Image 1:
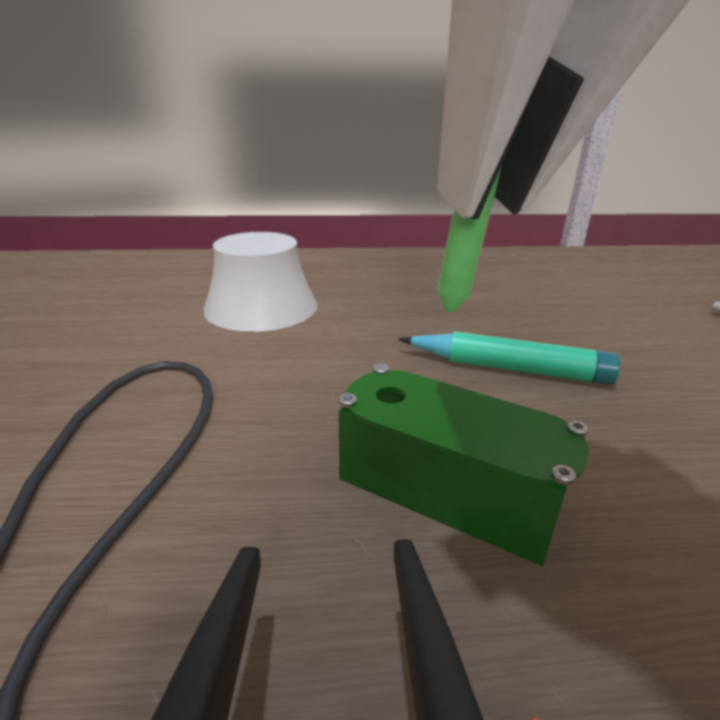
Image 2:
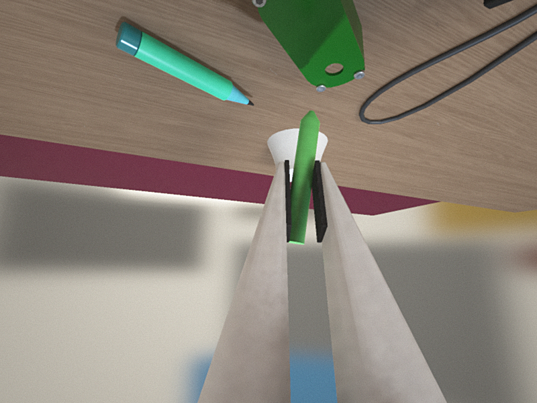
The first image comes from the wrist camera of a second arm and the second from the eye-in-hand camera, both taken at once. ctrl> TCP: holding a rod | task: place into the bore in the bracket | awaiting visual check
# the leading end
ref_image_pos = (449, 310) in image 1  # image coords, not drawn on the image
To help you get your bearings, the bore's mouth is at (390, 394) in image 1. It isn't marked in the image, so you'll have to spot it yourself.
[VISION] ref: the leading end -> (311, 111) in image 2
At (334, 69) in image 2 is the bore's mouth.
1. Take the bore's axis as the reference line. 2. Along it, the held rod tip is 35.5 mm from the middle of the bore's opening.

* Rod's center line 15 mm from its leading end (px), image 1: (458, 268)
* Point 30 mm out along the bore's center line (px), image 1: (394, 324)
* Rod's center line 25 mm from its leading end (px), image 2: (306, 151)
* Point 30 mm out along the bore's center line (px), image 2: (336, 111)
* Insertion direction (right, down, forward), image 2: [0.01, -0.97, 0.22]
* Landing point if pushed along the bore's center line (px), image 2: (310, 59)
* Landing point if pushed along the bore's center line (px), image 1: (439, 395)

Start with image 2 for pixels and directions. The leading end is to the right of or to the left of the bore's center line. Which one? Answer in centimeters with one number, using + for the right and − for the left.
-1.45

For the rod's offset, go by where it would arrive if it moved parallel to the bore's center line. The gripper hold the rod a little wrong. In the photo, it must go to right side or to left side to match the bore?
Right side

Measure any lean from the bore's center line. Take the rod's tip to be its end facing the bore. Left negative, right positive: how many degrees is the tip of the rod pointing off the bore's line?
8°

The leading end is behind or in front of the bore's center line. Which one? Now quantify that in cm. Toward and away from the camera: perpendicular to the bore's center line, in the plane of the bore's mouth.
1.20 cm in front

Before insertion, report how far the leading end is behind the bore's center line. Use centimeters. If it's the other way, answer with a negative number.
-1.20

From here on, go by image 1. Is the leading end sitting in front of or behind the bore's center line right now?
Behind

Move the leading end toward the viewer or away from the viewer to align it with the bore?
Toward
